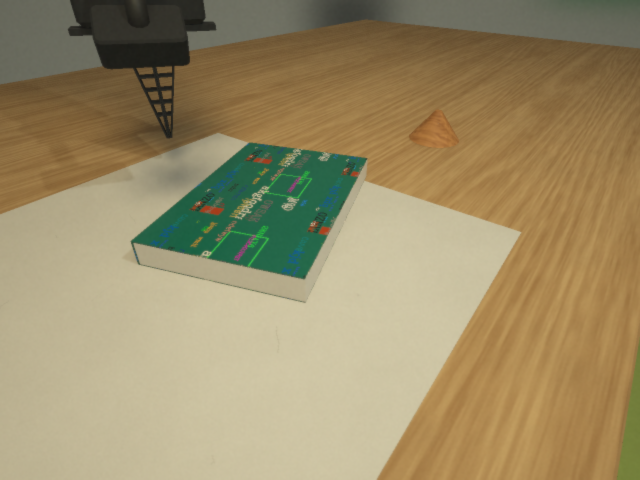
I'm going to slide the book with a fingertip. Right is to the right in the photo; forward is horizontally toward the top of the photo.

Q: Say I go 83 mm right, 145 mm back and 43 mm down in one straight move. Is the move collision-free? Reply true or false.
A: false
